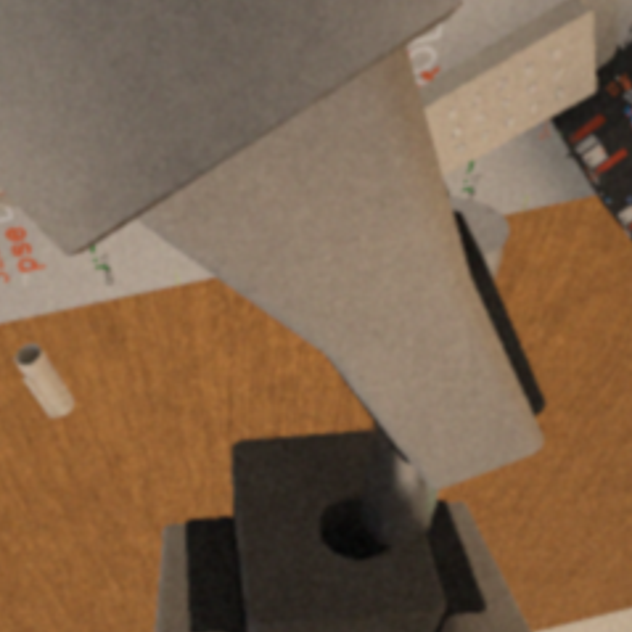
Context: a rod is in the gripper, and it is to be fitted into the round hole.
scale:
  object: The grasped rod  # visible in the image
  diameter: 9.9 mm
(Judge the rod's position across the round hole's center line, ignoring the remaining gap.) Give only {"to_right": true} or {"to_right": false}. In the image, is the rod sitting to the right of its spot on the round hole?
{"to_right": true}

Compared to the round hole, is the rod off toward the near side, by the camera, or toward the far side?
Toward the far side, 3.0 mm.

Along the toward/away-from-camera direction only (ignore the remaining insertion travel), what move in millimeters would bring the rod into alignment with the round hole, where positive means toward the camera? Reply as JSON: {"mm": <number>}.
{"mm": 3.0}

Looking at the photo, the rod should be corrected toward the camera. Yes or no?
Yes
